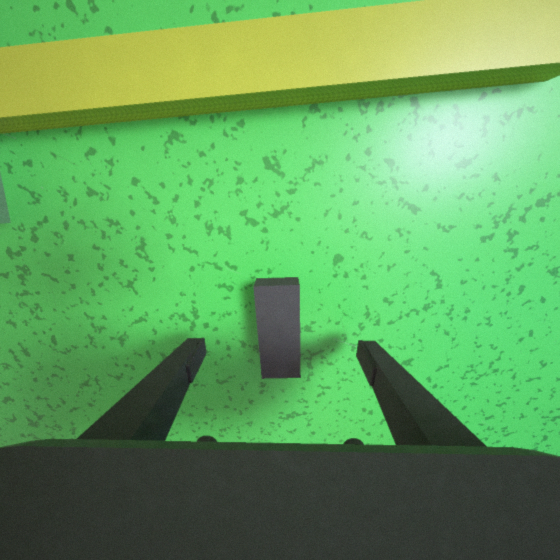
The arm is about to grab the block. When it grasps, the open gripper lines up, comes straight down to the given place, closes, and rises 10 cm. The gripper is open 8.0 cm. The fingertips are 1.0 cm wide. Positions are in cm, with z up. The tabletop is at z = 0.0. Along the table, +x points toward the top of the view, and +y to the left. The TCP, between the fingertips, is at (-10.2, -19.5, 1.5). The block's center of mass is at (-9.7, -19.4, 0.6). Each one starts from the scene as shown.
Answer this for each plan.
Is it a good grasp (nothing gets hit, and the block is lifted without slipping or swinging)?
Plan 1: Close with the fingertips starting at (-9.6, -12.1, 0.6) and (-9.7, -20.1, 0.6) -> No
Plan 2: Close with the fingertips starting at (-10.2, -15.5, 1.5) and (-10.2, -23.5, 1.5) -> No
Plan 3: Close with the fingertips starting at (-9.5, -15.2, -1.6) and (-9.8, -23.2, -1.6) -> No
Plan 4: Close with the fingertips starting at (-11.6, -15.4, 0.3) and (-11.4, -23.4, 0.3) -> Yes
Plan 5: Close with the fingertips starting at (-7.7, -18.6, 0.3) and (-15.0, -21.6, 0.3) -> No
